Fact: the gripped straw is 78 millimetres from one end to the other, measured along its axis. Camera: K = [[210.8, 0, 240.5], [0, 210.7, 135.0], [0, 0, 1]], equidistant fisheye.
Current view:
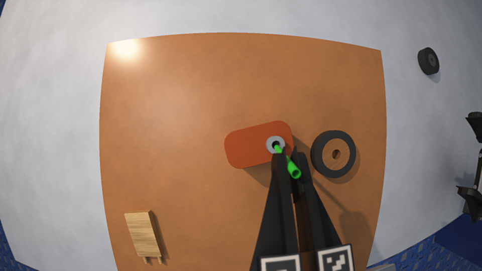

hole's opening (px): [276, 145]
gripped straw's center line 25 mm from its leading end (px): [280, 153]
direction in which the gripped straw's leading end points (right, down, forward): [0.06, -0.09, 0.99]
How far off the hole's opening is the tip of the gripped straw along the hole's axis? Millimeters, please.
Can't tell exactly from nearly end-on: probably 0 to 8 mm. A look from the side would settle it.
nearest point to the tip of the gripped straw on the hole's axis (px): [276, 145]
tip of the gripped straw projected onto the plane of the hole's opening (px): [276, 147]
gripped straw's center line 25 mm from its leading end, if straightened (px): [284, 150]
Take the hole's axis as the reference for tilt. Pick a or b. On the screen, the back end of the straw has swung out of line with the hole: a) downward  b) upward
a
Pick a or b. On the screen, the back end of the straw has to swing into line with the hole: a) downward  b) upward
b
